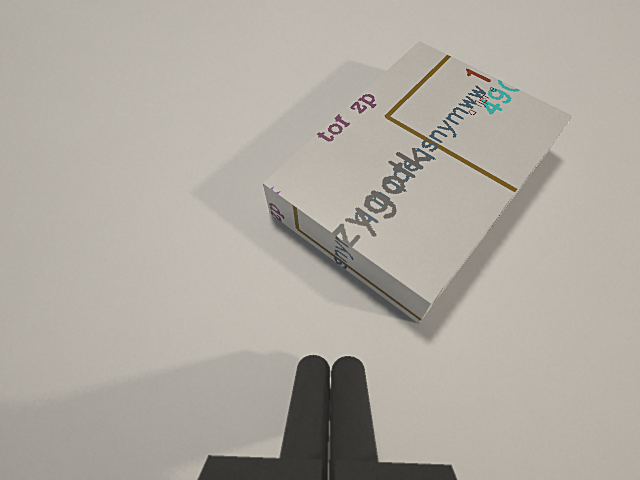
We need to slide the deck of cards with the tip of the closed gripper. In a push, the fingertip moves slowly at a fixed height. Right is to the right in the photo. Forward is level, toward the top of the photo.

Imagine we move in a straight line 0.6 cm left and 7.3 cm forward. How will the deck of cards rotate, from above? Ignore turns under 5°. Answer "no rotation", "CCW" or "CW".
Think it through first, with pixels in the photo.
The push goes from (330, 384) to (312, 171).
In the photo, it goes mostly up.
The center of mass is at (419, 165). Projected to the push's height, it's at (417, 169).
The push's line passes left of the center of mass.
Pushing up, left of the center of mass, turns it clockwise.
Answer: CW

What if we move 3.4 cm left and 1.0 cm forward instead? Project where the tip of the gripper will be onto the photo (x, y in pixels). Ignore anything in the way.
(211, 347)
